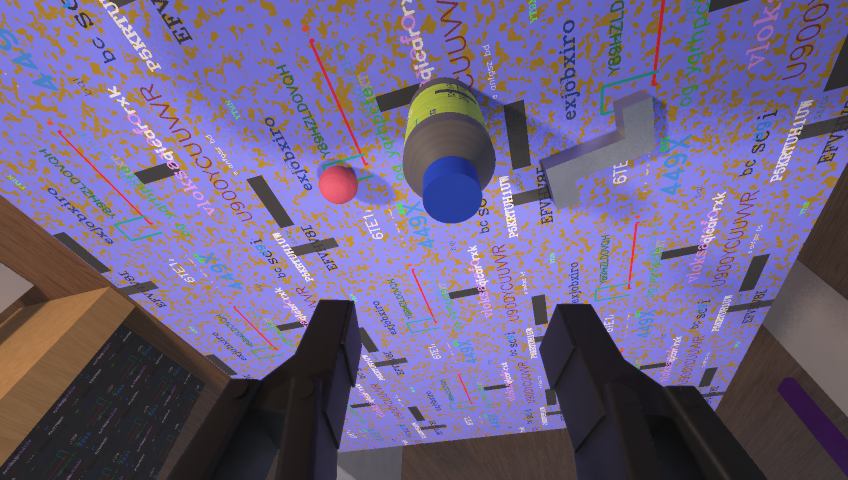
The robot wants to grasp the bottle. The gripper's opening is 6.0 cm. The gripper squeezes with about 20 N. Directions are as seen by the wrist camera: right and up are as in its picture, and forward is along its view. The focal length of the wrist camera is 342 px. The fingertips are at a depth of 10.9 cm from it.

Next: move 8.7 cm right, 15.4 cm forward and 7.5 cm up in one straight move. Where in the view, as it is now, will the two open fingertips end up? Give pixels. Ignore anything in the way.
(510, 177) and (588, 178)

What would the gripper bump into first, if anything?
The bottle
